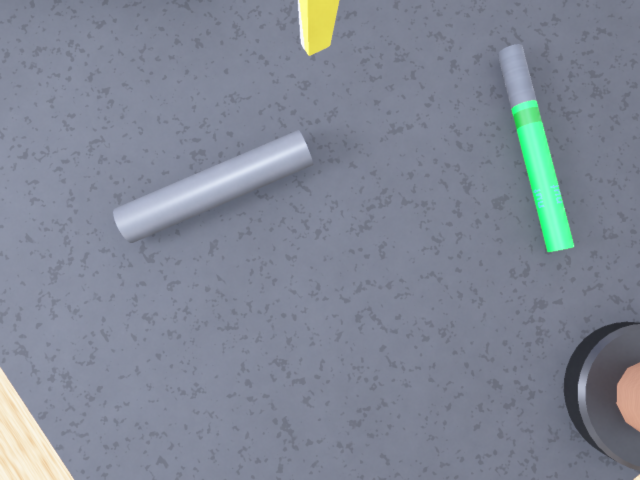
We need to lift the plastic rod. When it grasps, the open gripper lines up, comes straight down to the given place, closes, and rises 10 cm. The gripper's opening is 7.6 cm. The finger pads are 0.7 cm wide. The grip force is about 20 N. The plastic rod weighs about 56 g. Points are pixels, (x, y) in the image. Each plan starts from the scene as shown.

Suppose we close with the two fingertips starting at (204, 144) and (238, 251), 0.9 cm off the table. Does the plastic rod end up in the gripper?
Yes.

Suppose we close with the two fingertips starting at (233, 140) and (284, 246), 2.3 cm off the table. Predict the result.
A finger catches its edge, and pushes it aside.

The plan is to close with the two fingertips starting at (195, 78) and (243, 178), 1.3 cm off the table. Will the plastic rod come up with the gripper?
No

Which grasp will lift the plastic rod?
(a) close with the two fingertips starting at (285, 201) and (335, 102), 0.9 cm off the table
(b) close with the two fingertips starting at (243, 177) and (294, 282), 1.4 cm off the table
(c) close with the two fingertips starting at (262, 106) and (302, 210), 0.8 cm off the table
(c)

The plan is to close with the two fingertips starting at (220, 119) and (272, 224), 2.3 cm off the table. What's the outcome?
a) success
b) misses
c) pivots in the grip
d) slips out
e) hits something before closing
d

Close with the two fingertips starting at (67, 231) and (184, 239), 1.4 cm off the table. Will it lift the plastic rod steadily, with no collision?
No
